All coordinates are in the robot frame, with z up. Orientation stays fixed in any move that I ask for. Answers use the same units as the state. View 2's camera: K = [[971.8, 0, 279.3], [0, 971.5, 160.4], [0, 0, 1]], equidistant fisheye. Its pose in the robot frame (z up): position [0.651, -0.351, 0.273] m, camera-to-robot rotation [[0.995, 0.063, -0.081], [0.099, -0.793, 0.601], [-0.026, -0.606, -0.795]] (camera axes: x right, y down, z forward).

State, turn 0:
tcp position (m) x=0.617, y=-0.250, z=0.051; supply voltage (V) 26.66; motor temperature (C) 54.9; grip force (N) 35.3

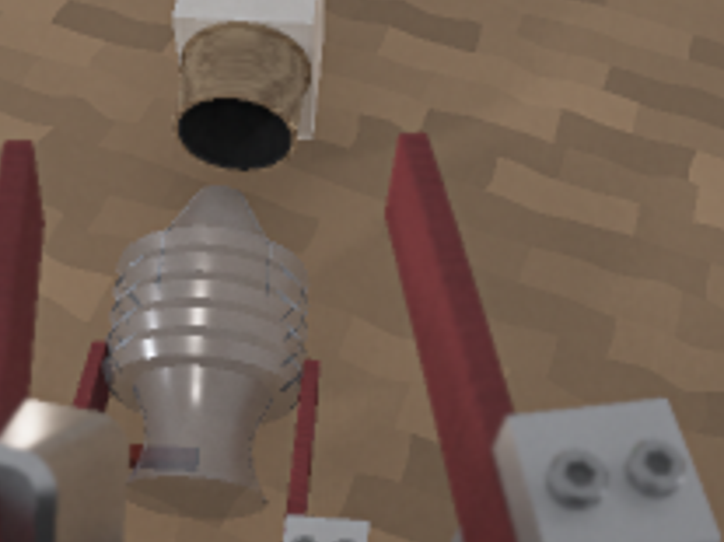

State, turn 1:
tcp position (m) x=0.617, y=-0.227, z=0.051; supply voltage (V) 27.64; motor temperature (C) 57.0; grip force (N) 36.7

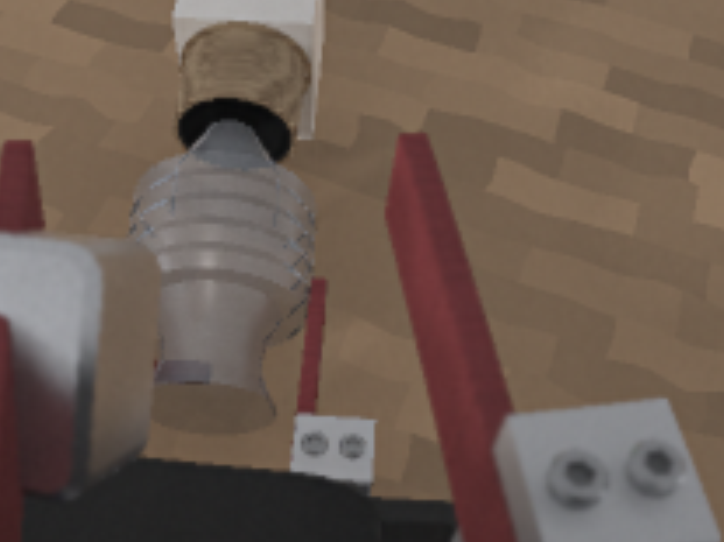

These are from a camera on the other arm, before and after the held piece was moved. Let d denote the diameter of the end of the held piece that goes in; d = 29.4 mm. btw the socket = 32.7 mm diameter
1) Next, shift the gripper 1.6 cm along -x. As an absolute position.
x=0.601, y=-0.227, z=0.051

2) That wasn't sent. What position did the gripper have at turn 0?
x=0.617, y=-0.250, z=0.051

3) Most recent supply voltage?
27.64 V
